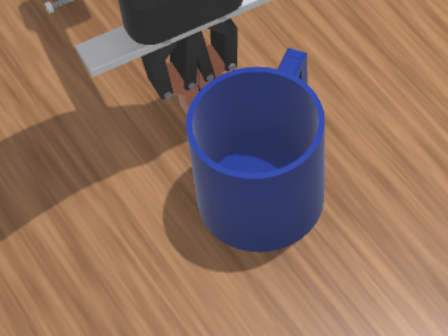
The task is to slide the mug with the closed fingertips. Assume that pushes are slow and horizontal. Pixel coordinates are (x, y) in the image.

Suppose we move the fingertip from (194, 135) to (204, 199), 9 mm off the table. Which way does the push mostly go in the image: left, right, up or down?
down

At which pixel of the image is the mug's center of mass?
(262, 158)

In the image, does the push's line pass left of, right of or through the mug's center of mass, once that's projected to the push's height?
Left of it

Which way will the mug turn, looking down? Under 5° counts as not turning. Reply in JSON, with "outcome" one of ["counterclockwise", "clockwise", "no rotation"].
{"outcome": "counterclockwise"}
